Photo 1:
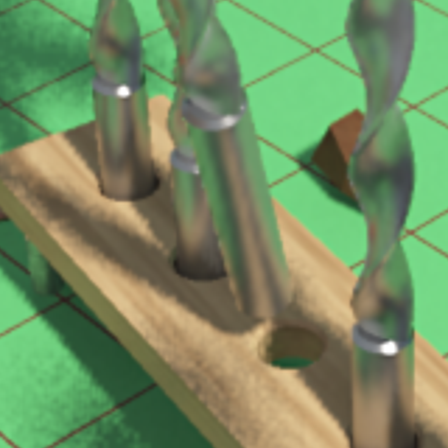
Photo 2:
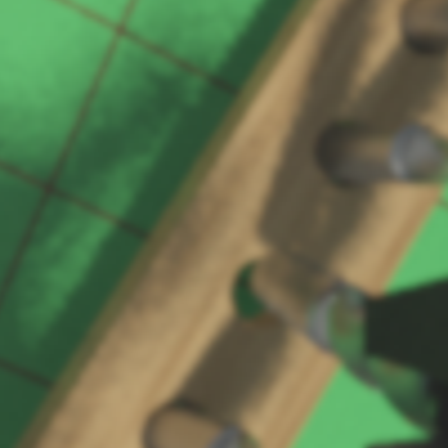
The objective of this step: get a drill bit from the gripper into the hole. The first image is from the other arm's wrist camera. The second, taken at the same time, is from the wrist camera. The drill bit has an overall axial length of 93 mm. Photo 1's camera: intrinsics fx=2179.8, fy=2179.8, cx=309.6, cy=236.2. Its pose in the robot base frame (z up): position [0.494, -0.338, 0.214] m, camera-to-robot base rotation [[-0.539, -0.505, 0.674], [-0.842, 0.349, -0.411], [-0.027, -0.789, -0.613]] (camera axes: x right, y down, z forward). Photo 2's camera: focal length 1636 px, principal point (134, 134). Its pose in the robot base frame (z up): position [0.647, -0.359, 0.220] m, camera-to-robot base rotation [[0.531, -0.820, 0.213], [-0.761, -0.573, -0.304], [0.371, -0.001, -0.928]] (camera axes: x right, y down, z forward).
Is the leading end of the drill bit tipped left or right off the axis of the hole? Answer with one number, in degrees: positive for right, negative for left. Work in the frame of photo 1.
6
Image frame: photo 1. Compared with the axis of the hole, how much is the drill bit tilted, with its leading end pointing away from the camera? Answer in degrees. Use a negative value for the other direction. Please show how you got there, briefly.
If it were straight, the drill bit would be seen about 51° from end-on
It's seen about 34° from end-on
Its rear end leans 51 - 34 = 17° toward the camera, so its leading end points away from the camera
So: 17
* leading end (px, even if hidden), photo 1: (264, 296)
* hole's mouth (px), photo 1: (289, 343)
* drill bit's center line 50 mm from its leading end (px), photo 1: (201, 53)
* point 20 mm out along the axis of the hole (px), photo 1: (284, 225)
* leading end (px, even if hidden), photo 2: (281, 278)
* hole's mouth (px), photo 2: (263, 291)
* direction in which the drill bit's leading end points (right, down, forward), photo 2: [-0.07, -0.02, 1.00]
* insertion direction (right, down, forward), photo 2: [-0.37, 0.00, 0.93]
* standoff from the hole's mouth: 9.0 mm
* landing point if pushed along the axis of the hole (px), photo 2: (251, 273)
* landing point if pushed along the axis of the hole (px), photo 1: (267, 348)
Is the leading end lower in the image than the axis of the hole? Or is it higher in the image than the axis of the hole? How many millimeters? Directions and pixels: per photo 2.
higher, 2.1 mm
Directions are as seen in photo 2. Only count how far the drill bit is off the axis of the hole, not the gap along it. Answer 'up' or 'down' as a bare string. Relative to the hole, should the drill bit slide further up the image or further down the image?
down
